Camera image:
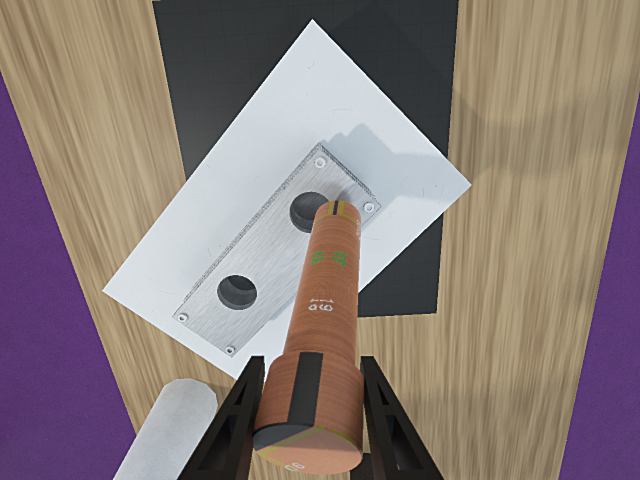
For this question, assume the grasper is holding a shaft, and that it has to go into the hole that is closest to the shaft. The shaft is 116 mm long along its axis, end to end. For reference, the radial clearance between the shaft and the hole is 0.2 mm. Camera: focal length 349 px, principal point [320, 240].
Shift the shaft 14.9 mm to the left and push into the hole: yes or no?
No. Tilt the shaft's back end 9 degrees to the right and 16 degrees toward the viewer, pivoting on its leading end. Then make that move, and slide it straight in.
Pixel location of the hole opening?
[310, 212]
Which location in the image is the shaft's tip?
[337, 220]
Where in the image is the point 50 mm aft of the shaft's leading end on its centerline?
[328, 285]
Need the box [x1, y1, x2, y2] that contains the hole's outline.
[289, 191, 332, 233]
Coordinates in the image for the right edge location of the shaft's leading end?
[361, 220]
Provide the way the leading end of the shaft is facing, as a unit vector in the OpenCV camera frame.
[0.12, -0.60, 0.79]
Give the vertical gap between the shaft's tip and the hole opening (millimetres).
18.4 mm
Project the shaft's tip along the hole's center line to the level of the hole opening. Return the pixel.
[336, 211]
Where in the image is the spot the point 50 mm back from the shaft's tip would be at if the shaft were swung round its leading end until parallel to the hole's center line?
[345, 256]
